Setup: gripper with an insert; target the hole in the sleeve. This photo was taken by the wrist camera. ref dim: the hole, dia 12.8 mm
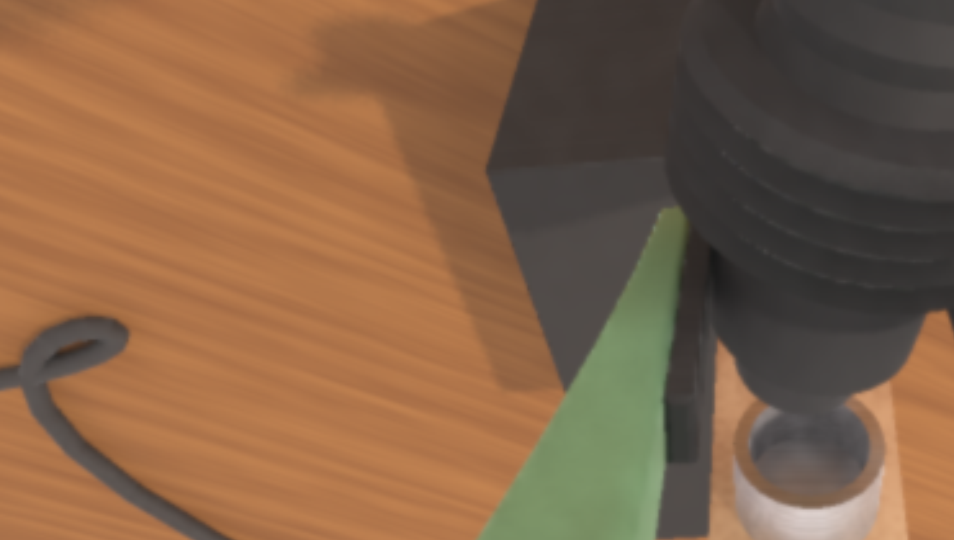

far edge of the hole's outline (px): (811, 395)
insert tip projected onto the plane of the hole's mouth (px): (794, 445)
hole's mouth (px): (809, 443)
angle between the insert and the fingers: 71°
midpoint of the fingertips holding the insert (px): (822, 228)
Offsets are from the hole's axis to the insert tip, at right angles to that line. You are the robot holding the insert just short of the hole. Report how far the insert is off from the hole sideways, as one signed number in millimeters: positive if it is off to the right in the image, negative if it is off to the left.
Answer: -1.6 mm
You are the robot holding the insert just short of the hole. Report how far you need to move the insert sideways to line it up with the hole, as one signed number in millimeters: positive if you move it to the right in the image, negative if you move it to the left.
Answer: +1.6 mm
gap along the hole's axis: 12.9 mm
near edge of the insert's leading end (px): (794, 414)
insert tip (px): (796, 364)
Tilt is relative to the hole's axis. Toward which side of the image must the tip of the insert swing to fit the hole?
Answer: Right
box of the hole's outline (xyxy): [749, 395, 870, 495]
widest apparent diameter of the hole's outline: 122 px
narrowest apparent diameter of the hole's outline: 100 px
